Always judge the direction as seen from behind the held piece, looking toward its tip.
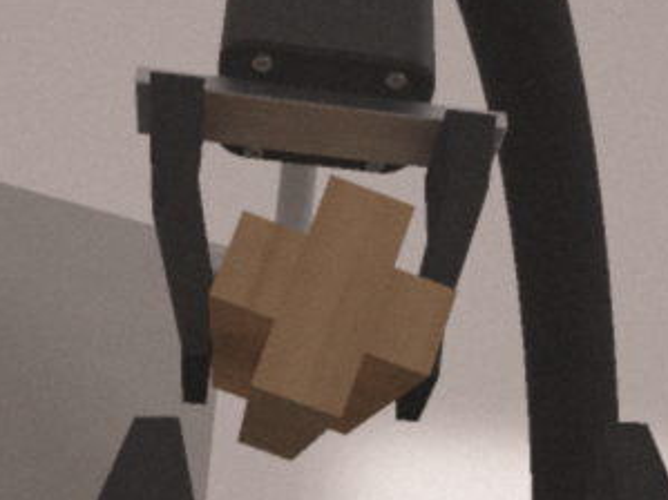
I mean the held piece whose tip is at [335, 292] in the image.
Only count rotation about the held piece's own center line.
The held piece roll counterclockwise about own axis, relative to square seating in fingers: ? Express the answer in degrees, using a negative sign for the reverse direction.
+15
